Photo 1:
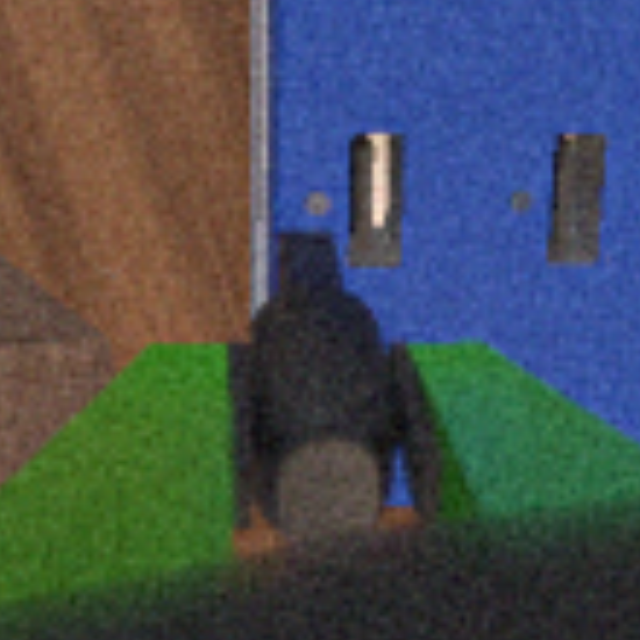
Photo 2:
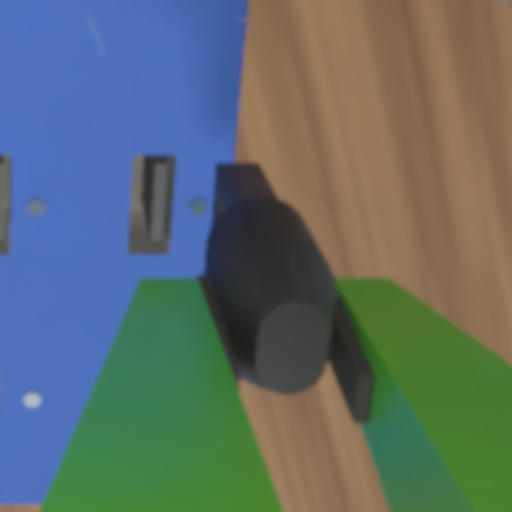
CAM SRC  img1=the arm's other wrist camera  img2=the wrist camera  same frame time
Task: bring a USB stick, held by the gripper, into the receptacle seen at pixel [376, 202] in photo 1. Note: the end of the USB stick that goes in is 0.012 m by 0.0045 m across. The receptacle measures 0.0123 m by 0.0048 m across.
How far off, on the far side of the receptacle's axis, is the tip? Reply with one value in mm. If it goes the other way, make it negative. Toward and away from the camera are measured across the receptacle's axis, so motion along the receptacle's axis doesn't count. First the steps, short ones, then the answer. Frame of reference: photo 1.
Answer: Photo 1: tip at (304, 297), receptacle at (376, 202)
Photo 2: tip at (233, 215), receptacle at (151, 205)
Let g be the gap along the axis, d the offset away from photo 1's camera, and s the offset to the right in photo 1
s ≈ -7.9 mm
In photo 1 it looks 5.2 mm out along the axis: 0.32 g + 0.94 d + 0.09 s = 5.2
In photo 2 it looks 3.0 mm out along the axis: 0.44 g - 0.9 d = 3.0
Solving: g = 11.6 mm, d = 2.3 mm
Answer: 2.3

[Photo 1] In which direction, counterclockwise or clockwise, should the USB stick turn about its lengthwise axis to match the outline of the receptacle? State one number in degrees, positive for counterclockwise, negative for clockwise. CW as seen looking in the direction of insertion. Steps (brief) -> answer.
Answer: Across its tip, its midline runs from (276, 297) to (331, 297)
Matched to the receptacle, that would run from (276, 297) to (331, 297)
So it's rolled about 0°
Answer: 0

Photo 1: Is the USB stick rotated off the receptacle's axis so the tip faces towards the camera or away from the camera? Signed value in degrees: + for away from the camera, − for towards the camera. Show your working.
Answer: Tip at (304, 297)
20 mm back along its center line: (319, 421)
If it were straight, that would be at (322, 405)
The difference has a component of 15.0 px away from the camera
At about 13.11 px/mm, that's 15.0 / 13.11 = 1.1 mm
Its back end leans asin(1.1 / 20) = 3° that way, so its tip points towards the camera
Answer: -3
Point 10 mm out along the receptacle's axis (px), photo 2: (161, 246)
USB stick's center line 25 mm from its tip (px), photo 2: (281, 323)
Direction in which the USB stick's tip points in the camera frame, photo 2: [-0.01, -0.42, 0.91]
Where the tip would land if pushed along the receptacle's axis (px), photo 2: (217, 170)
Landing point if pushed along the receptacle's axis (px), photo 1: (295, 249)

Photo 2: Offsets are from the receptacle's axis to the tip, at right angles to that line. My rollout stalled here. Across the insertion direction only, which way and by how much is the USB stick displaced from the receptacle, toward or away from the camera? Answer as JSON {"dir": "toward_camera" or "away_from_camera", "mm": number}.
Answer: {"dir": "toward_camera", "mm": 1.9}
